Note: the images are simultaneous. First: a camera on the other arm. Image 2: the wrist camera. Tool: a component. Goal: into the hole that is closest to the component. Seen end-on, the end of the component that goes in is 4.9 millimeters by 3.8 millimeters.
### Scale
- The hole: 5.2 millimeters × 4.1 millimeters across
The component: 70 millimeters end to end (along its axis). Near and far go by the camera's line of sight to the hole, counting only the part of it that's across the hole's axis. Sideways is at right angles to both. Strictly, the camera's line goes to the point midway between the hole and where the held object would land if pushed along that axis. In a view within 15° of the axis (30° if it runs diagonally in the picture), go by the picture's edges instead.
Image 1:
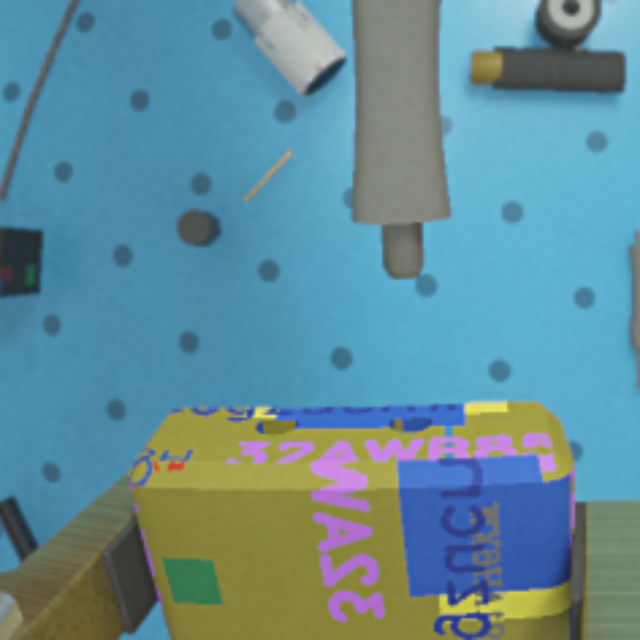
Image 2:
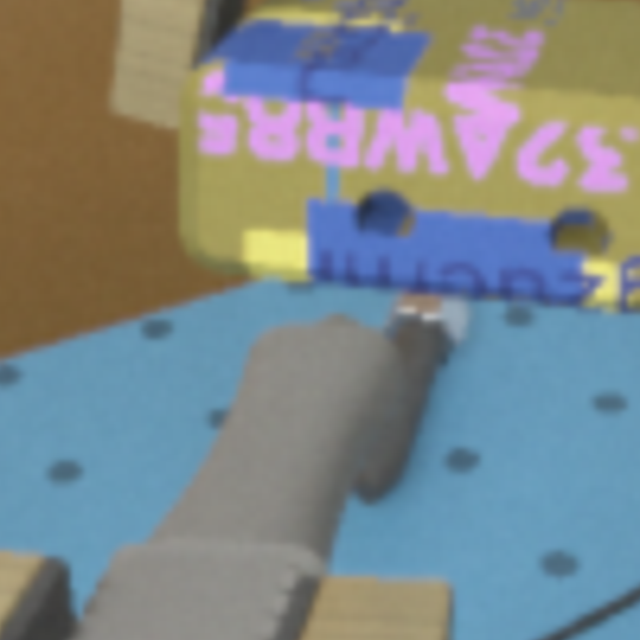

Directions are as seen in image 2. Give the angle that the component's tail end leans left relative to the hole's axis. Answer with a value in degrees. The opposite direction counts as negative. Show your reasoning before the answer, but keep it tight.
Tip at (343, 337)
30 mm back along its center line: (257, 522)
If it were straight, that would be at (253, 522)
The difference has a component of 3.2 px right
At about 16.02 px/mm, that's 3.2 / 16.02 = 0.2 mm
Its tail end leans asin(0.2 / 30) = 0° that way
Final answer: 0
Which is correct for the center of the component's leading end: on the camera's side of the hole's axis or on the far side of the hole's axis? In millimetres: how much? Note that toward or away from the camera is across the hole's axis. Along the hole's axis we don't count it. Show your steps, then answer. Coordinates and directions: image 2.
Image 2: tip at (343, 337), hole at (384, 218)
Image 1: tip at (404, 275), hole at (410, 423)
Let g be the gap along the axis, d the offset away from image 2's camera, and s the offset to the right in image 2
s ≈ 1.3 mm
In image 2 it looks 9.6 mm out along the axis: 0.38 g + 0.93 d - 0.01 s = 9.6
In image 1 it looks 17.2 mm out along the axis: 0.91 g + 0.38 d + 0.19 s = 17.2
Solving: g = 17.3 mm, d = 3.3 mm
Final answer: far side, 3.3 mm
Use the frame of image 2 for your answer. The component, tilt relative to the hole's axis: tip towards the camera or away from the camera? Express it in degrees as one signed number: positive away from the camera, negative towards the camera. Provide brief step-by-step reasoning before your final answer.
If it were straight, the component would be seen about 26° from end-on
It's seen about 26° from end-on
Its tail end leans 26 - 26 = 0°
Final answer: 0
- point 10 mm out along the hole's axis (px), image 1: (405, 344)
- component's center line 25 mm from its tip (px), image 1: (396, 59)
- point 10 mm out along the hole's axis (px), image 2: (362, 261)
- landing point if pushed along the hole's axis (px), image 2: (382, 257)
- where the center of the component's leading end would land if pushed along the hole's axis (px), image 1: (412, 410)
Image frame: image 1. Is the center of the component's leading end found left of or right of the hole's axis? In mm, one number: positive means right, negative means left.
0.3
